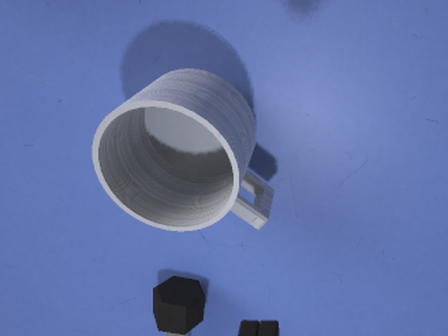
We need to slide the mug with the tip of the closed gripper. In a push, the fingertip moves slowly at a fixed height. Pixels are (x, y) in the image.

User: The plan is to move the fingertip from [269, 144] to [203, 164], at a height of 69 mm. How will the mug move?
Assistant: It slides along with almost no turn.
